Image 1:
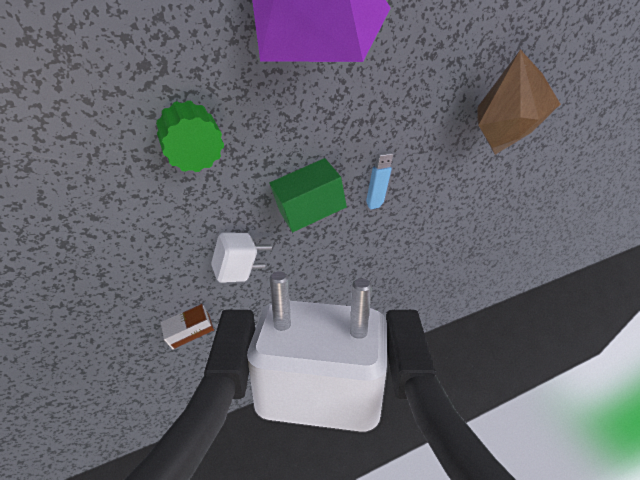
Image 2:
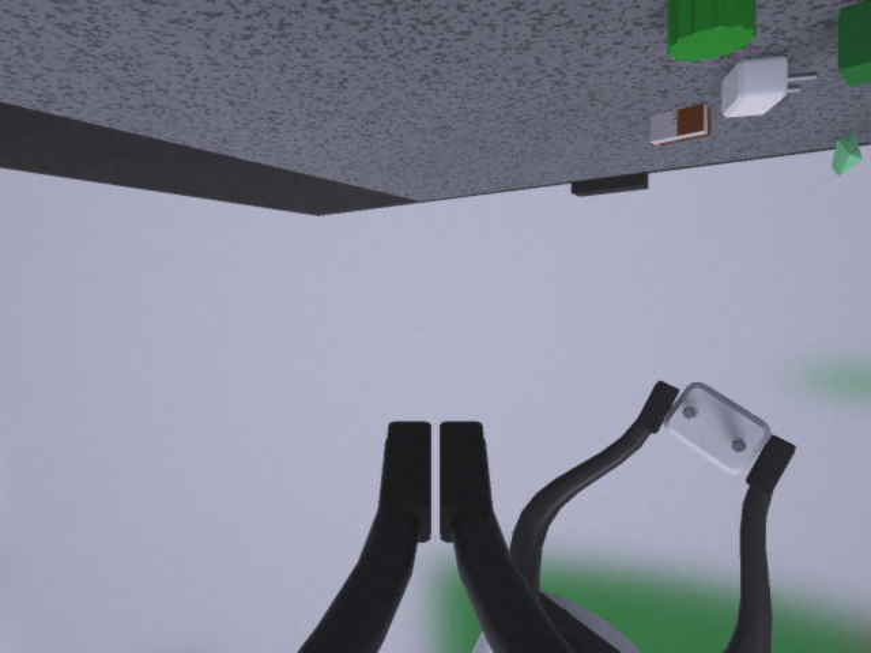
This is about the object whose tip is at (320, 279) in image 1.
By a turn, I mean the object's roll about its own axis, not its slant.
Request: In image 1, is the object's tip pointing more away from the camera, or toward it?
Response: Toward
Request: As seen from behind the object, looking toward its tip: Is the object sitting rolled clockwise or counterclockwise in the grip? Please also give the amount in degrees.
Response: Counterclockwise, 8 degrees
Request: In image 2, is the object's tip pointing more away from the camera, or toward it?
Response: Toward
